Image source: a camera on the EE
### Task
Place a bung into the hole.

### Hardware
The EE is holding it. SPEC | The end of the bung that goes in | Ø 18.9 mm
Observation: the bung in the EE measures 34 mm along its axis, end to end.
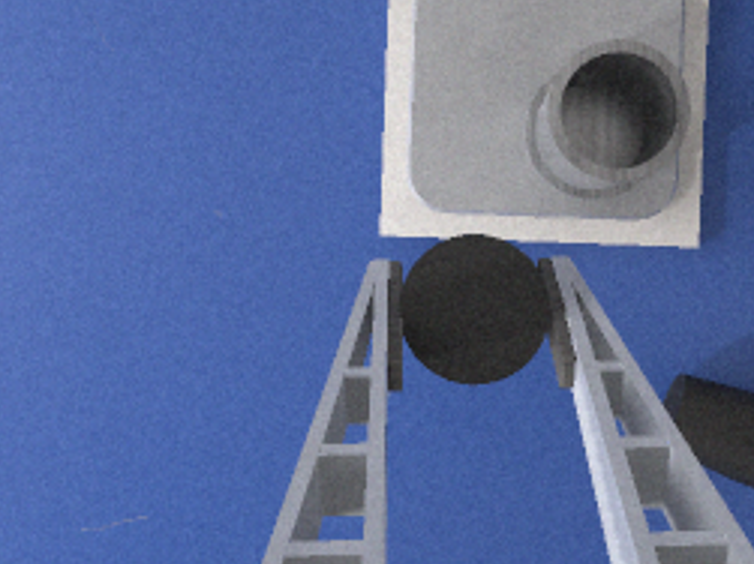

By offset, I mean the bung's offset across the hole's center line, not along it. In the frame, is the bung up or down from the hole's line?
It's down from the line in the frame.
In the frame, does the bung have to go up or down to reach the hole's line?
It has to go up in the frame.
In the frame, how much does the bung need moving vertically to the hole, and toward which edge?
29 mm, toward the top edge
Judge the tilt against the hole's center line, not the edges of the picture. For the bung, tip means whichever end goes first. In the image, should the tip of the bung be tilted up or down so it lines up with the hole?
down
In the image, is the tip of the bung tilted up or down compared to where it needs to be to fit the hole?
up
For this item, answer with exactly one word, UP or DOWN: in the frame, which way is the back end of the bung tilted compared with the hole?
DOWN
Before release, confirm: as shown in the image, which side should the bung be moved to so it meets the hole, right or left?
Right
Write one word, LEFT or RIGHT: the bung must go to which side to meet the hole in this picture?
RIGHT
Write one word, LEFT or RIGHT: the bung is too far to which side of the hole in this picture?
LEFT
